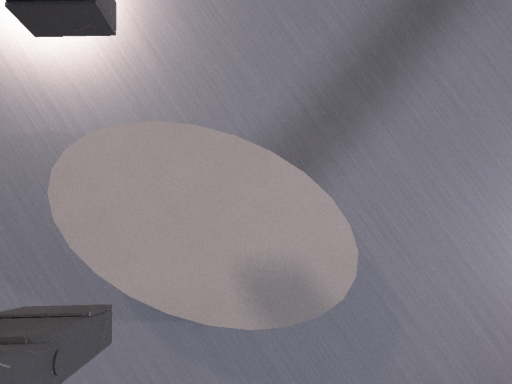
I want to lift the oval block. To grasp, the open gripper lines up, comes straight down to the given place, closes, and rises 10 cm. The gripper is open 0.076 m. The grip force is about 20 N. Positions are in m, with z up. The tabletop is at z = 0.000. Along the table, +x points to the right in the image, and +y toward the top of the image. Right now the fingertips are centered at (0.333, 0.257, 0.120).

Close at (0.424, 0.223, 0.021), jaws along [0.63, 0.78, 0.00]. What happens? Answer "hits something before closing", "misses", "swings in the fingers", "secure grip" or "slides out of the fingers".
slides out of the fingers
